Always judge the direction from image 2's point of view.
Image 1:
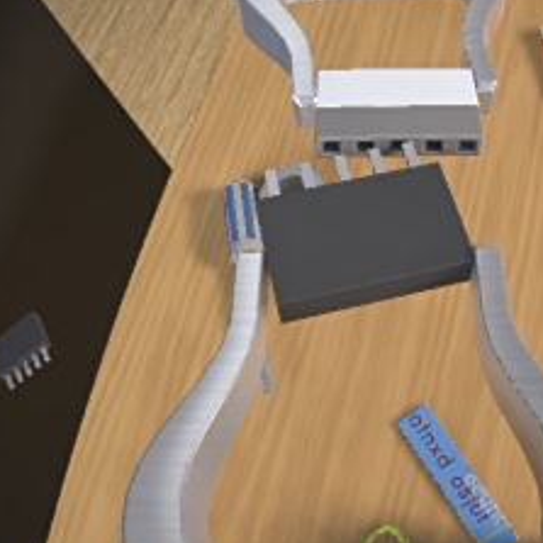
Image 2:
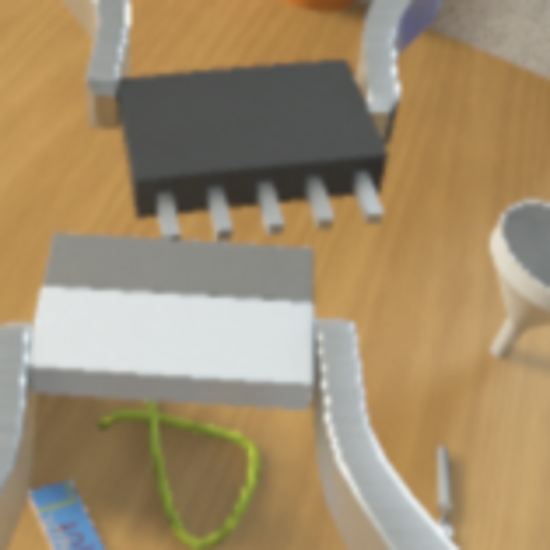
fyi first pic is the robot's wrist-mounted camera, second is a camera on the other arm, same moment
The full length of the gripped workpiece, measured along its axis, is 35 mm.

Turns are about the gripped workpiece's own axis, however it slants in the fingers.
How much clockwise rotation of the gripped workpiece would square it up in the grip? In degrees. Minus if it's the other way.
0

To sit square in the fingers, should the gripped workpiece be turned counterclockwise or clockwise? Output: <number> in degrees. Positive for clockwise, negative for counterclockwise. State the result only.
0

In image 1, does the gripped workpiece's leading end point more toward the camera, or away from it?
away
